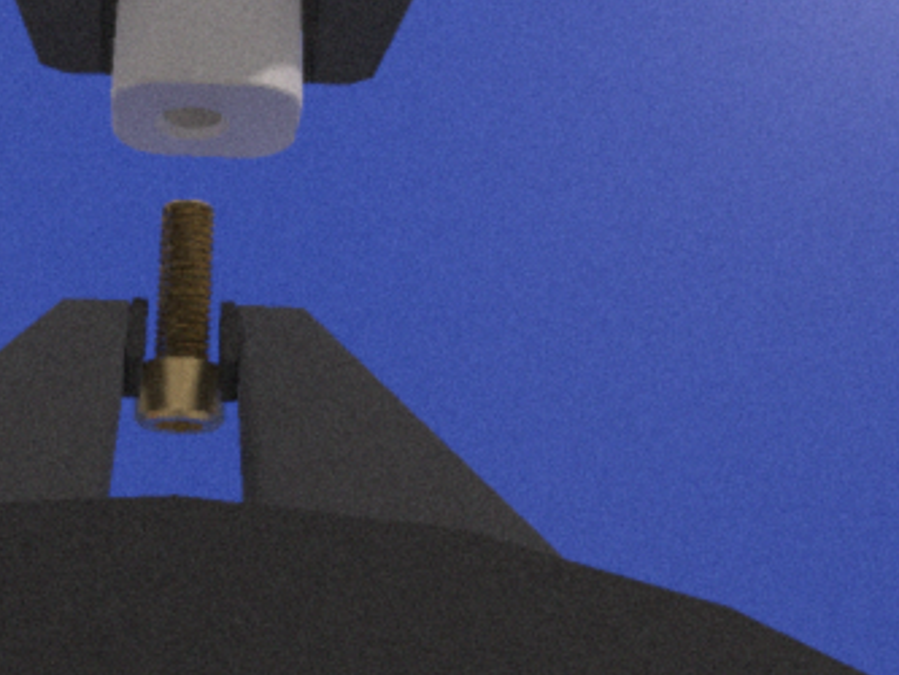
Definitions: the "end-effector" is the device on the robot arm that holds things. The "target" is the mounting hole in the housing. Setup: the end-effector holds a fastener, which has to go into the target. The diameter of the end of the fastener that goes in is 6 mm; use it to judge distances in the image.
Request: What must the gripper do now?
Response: It's lined up and straight, so guide it straight in.
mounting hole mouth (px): (191, 123)
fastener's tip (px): (188, 208)
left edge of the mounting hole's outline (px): (162, 122)
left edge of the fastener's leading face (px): (161, 207)
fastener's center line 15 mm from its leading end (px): (182, 344)
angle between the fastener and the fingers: 51°
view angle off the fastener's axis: 69°
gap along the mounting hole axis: 10 mm
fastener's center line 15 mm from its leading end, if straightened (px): (182, 344)
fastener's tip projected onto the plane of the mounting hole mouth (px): (191, 123)
